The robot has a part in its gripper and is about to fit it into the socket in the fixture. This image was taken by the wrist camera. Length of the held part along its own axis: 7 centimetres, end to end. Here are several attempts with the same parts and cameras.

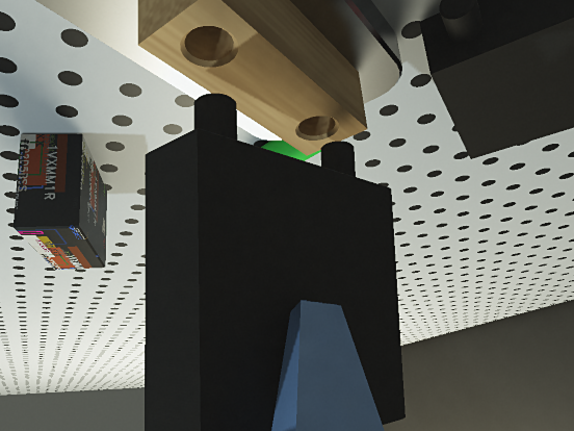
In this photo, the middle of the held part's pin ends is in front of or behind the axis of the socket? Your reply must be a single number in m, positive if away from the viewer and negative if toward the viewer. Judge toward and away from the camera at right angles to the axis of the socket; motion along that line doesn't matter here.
0.0038
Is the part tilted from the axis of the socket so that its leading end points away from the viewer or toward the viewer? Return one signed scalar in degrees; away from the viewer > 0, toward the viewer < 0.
-10
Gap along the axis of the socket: 0.0065 m

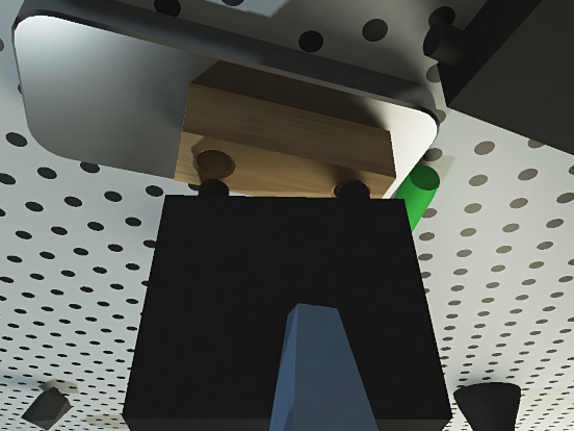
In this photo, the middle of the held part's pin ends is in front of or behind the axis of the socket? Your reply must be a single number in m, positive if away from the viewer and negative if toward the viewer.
0.0038
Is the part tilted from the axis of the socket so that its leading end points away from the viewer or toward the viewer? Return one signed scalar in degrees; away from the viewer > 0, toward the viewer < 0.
7
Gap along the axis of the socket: 0.0009 m
